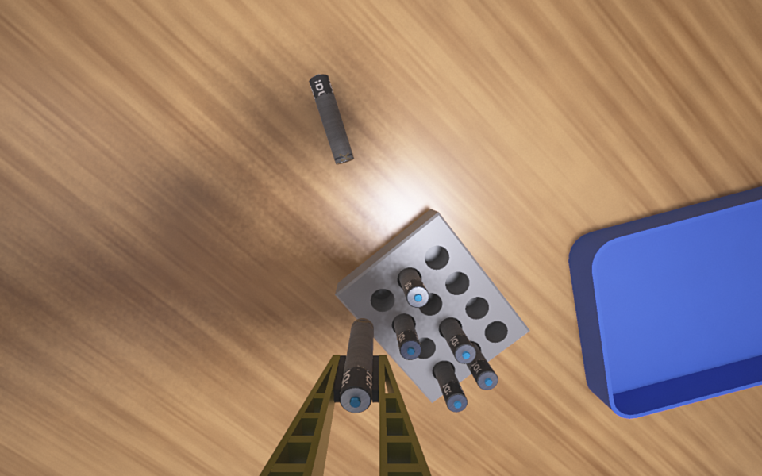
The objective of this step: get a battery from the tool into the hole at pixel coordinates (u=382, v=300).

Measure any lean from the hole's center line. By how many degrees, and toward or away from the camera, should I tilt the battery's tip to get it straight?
4 degrees, away from the camera.
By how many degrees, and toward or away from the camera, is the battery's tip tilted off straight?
4 degrees, toward the camera.
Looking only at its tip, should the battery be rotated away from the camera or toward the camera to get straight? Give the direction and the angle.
Away from the camera, 4°
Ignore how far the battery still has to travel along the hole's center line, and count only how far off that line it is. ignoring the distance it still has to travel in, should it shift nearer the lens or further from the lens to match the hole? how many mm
nearer the lens, 3.0 mm
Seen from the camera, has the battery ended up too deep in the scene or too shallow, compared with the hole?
Too deep
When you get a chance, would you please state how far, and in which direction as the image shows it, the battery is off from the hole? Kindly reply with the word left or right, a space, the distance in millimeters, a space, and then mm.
left 10.9 mm
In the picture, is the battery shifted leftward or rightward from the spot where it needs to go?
It's shifted leftward.
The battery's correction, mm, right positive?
10.9 mm
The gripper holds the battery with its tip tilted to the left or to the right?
The tip is tilted to the right.
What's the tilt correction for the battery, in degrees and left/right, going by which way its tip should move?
3° left
